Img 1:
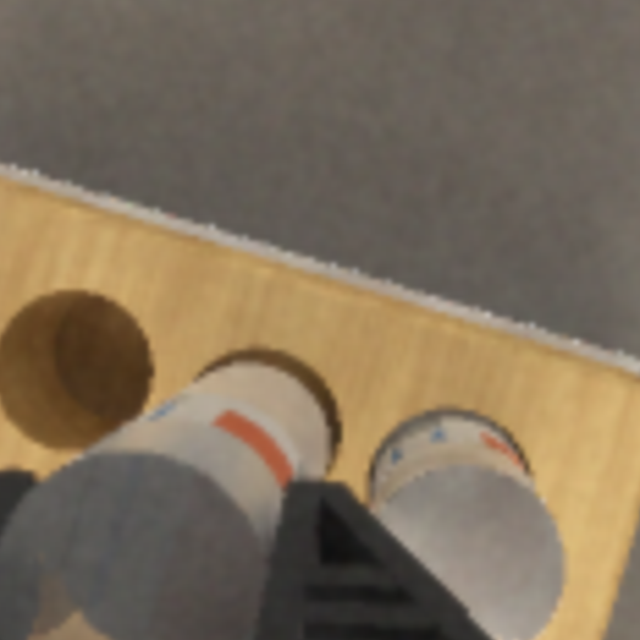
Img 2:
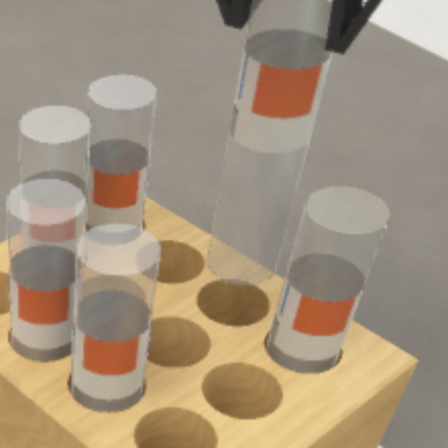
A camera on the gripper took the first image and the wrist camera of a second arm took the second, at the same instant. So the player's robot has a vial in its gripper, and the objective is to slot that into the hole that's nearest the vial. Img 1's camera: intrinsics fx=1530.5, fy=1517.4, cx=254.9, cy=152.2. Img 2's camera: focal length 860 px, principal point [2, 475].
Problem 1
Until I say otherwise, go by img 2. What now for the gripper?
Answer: It's lined up and straight, so push it straight in.
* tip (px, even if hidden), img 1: [248, 443]
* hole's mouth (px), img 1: [258, 430]
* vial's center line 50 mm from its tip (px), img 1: [187, 520]
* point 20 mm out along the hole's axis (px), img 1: [242, 452]
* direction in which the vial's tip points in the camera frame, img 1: [0.10, 0.06, 0.99]
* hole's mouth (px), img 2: [233, 302]
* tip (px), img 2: [241, 265]
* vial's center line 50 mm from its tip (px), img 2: [280, 83]
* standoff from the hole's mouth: 12.6 mm
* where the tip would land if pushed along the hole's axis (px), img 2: [233, 302]
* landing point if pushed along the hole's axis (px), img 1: [258, 430]
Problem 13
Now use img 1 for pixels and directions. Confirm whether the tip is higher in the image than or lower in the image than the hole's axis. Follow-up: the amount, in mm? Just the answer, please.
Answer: 0.0 mm
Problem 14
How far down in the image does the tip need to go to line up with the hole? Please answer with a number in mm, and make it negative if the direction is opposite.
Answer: 0.0
